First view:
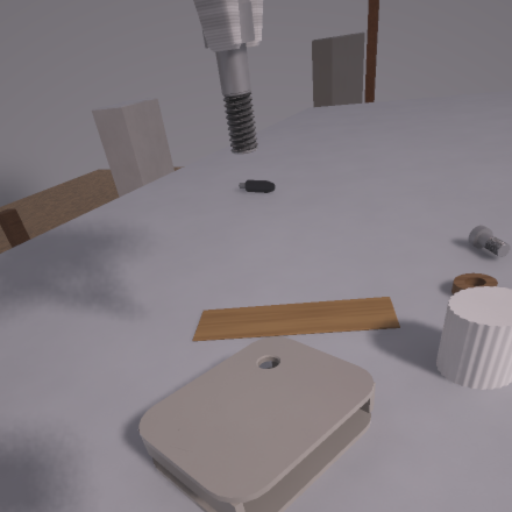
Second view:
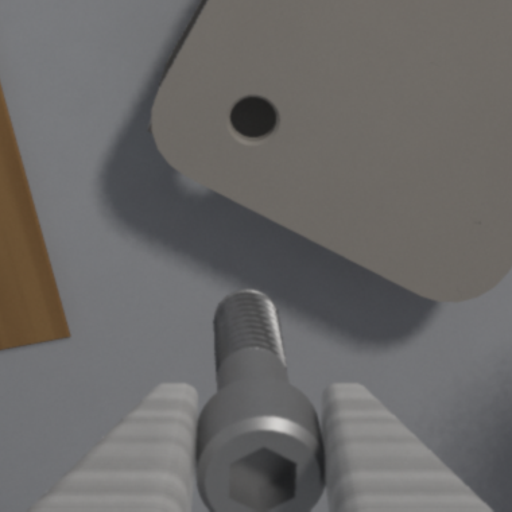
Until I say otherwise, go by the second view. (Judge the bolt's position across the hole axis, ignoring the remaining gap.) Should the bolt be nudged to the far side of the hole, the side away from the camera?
Yes
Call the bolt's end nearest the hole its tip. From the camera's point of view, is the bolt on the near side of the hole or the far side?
The near side.
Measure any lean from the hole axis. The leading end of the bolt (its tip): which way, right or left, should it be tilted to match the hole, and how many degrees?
Right, 3.7°
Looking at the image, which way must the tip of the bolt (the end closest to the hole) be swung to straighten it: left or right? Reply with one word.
right
